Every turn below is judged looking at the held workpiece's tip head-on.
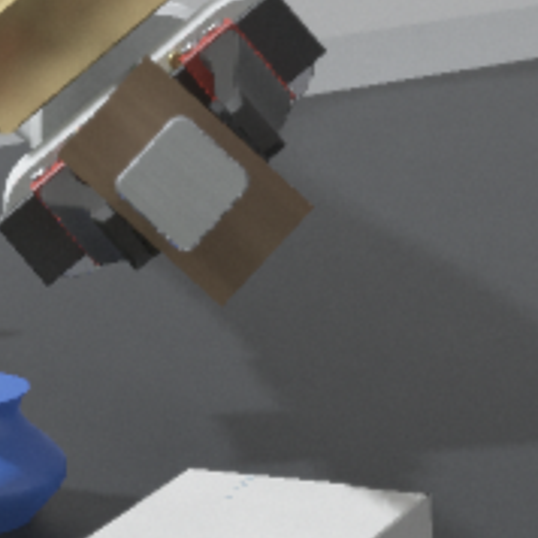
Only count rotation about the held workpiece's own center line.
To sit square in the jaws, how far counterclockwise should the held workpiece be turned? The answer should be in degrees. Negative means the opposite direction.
-7
